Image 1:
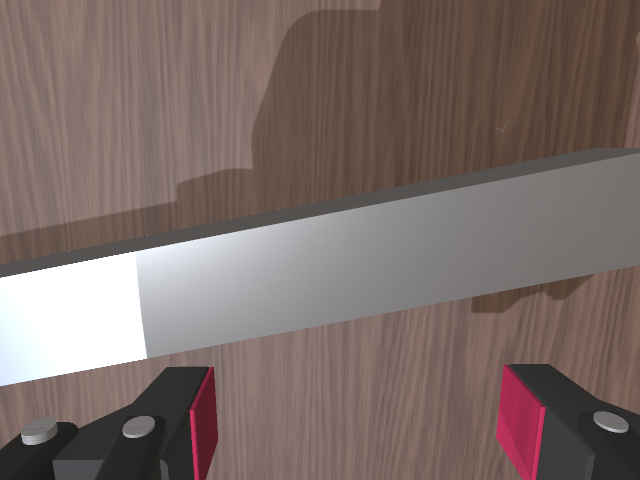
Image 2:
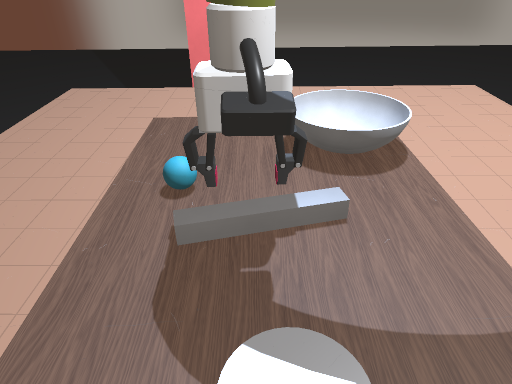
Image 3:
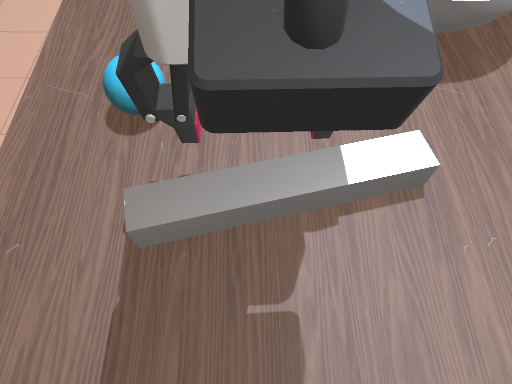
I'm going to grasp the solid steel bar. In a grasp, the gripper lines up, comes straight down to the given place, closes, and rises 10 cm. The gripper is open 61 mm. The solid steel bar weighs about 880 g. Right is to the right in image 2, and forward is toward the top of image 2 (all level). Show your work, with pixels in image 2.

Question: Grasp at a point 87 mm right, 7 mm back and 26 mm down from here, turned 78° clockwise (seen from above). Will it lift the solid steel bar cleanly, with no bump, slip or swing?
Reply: Open fingertips: (317, 190) and (340, 221)
Their height above the table: 12 mm
Way in: clear.
The fingers overlap it by 12 mm from their tips.
Width at the pads: 26 mm
Once gripped, the pads press on it head-on.
Weight: about 880 g
Center of mass: (262, 214), 72 mm horizontally from the middle of where it's gripped
That's more twist than the pads can resist.
Answer: No
